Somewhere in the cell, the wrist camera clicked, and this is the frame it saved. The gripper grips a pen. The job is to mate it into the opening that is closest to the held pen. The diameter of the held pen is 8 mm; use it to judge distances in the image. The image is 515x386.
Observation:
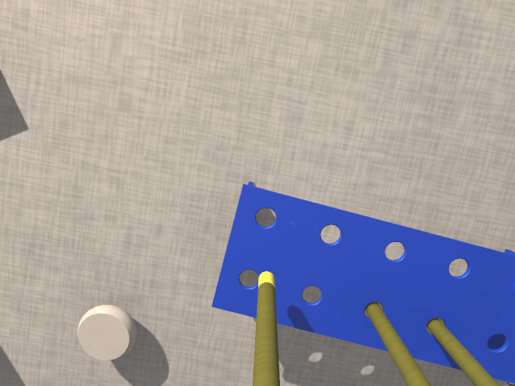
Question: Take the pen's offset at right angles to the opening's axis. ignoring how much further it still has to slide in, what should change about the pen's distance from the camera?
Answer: make it farther
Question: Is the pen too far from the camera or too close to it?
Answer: Too close to the camera, by 6.8 mm.
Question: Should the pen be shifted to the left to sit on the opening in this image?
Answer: Yes
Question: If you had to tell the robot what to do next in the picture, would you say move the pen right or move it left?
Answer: I'd say move it left.
